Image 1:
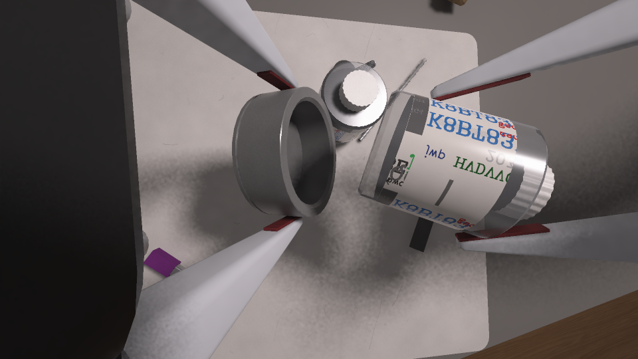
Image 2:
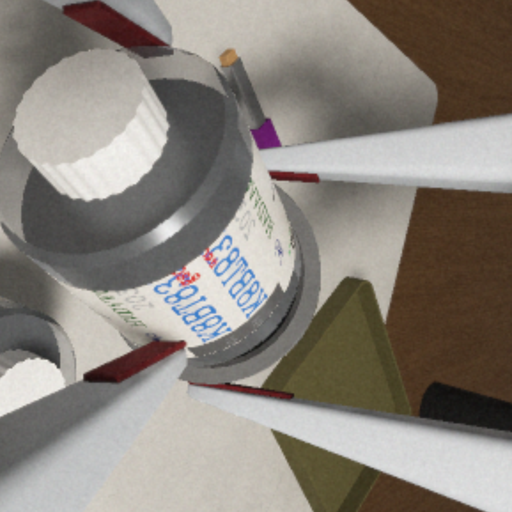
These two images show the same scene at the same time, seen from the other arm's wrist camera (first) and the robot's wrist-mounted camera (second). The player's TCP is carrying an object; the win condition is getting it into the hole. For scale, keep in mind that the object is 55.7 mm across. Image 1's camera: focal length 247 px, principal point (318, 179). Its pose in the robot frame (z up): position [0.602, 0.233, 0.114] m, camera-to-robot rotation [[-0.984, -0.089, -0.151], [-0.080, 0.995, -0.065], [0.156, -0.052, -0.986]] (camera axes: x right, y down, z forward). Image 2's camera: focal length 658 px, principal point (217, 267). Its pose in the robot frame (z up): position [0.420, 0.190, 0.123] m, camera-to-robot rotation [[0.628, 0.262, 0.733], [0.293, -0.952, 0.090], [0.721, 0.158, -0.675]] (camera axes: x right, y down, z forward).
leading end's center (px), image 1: (373, 143)
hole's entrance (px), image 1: (314, 153)
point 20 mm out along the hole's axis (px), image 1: (347, 152)
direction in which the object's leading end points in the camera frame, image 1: [-0.94, -0.32, 0.15]
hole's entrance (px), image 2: (209, 272)
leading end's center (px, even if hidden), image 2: (206, 275)
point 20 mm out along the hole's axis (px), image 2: (198, 267)
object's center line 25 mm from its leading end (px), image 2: (174, 233)
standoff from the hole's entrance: 36.1 mm
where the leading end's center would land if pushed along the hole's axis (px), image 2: (224, 284)
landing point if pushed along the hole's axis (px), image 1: (310, 147)
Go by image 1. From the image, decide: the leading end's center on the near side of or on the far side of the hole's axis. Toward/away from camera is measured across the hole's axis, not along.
near side
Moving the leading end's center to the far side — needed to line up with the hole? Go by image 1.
yes
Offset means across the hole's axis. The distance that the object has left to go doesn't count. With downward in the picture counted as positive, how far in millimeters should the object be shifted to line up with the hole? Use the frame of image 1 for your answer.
+3.7 mm
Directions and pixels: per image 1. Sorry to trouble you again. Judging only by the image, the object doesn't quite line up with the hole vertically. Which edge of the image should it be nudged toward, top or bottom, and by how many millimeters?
Bottom, 3.7 mm
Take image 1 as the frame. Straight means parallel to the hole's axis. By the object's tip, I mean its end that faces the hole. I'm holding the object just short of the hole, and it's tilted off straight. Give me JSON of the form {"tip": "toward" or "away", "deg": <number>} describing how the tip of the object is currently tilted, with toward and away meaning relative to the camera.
{"tip": "toward", "deg": 12}
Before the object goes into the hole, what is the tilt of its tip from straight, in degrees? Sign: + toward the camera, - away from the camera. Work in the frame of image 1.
+12°
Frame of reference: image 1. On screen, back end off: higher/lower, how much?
Lower, 20°
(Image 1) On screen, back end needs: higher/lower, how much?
Higher, 20°
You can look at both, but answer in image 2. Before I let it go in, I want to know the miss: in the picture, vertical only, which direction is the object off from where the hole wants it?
Down
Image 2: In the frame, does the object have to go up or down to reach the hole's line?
It has to go up in the frame.
